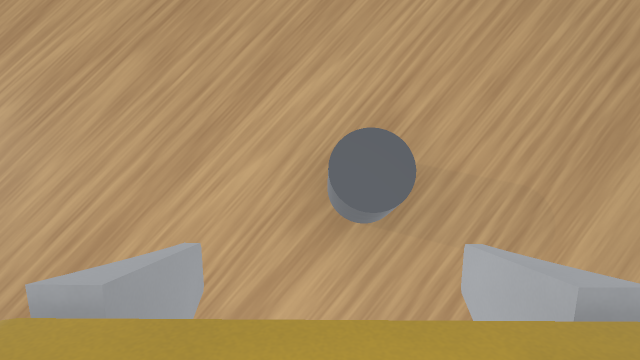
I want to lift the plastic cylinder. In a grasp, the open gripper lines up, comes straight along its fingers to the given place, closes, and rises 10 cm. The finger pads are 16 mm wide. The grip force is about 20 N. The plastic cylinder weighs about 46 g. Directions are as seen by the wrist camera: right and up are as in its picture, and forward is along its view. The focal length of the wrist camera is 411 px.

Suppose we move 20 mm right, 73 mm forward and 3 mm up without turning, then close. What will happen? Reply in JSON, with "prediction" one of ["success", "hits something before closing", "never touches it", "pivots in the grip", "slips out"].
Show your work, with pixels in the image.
Open fingertips: (283, 229) and (451, 230)
Their height above the table: 15 mm
Way in: clear.
The fingers overlap it by 6 mm from their tips.
They meet a corner or a slope.
That's too steep for friction to hold.
Answer: {"prediction": "slips out"}
